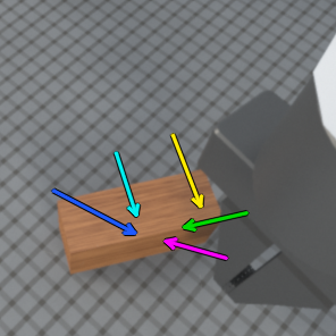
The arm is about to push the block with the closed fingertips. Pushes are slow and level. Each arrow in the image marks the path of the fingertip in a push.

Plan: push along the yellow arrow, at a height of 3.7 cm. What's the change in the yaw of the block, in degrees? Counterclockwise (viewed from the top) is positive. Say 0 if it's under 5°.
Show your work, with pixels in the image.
The push goes from [172, 135] to [200, 206].
In the image, it goes mostly down.
The center of mass is at [135, 223]. Projected to the push's height, it's at [138, 214].
The push's line passes right of the center of mass.
Pushing down, right of the center of mass, turns it clockwise.
Answer: -30
